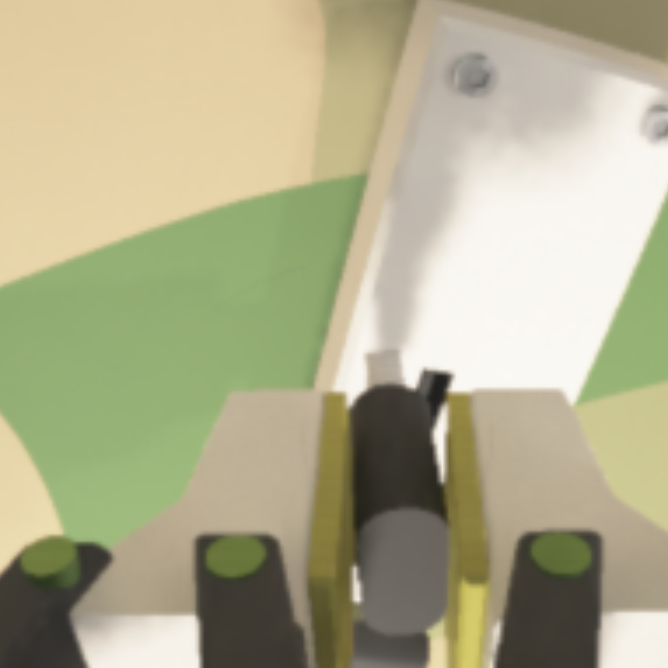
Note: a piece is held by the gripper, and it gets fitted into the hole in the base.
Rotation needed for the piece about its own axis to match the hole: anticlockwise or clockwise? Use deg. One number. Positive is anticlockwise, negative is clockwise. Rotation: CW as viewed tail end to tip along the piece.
-15
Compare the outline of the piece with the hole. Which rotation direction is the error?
Counterclockwise
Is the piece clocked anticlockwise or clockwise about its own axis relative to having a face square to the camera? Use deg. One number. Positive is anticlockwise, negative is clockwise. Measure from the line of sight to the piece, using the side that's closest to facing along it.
-4
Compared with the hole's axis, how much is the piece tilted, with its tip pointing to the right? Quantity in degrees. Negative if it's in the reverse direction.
+3
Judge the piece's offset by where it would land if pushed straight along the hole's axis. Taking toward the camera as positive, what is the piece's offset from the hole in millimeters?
8.4 mm
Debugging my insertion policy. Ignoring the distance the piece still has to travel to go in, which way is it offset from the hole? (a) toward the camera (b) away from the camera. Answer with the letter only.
a
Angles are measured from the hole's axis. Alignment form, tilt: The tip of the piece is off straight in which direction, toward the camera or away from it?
The tip is off straight by 4° away from the camera.
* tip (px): x=383, y=390
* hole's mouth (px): x=426, y=406
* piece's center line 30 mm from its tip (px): x=401, y=550
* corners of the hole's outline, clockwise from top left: x=422, y=367, x=455, y=372, x=430, y=443, x=398, y=439
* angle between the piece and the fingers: 4°
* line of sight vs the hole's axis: 38°
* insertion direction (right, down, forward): [-0.14, -0.67, 0.73]
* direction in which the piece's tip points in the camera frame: [-0.07, -0.63, 0.77]
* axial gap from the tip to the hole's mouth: 5.5 mm
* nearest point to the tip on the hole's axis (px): x=433, y=431
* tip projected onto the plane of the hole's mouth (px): x=378, y=366
